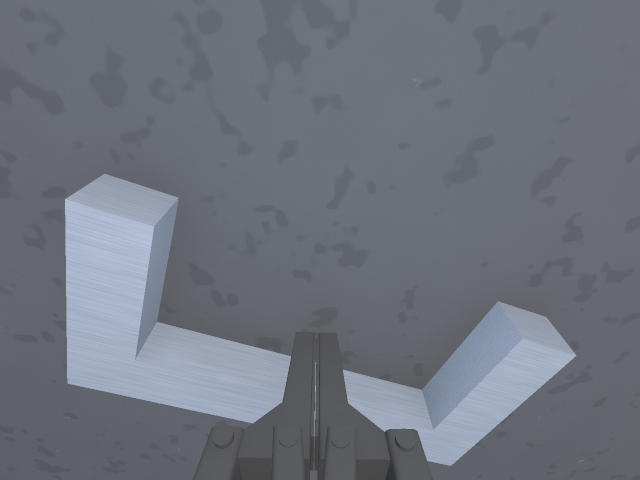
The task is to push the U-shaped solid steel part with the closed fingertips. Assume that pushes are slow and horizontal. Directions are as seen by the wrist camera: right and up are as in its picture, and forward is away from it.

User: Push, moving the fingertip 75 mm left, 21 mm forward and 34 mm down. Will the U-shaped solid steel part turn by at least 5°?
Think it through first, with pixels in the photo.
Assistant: The push goes from (316, 350) to (128, 418).
In the photo, it goes mostly left.
The center of mass is at (302, 369). Projected to the push's height, it's at (301, 376).
The push's line passes above the center of mass.
Pushing left, above the center of mass, turns it counterclockwise.
Answer: Yes
